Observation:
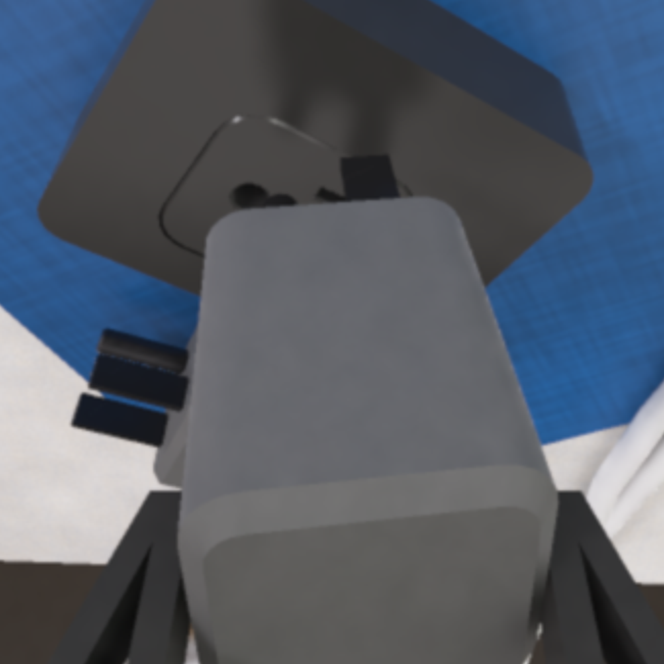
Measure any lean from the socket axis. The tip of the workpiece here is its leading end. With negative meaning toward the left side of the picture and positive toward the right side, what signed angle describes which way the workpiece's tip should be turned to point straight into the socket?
+5°

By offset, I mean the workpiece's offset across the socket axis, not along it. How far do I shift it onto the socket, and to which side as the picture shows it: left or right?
5 mm to the left

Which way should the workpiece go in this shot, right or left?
It should go left.

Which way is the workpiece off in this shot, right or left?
It's off to the right.

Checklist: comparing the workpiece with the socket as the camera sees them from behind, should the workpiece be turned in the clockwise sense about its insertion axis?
Yes

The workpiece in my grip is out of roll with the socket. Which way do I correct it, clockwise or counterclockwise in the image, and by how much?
Clockwise, by 33°.

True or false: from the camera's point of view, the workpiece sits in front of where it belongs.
True

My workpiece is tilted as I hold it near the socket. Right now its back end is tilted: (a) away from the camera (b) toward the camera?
b
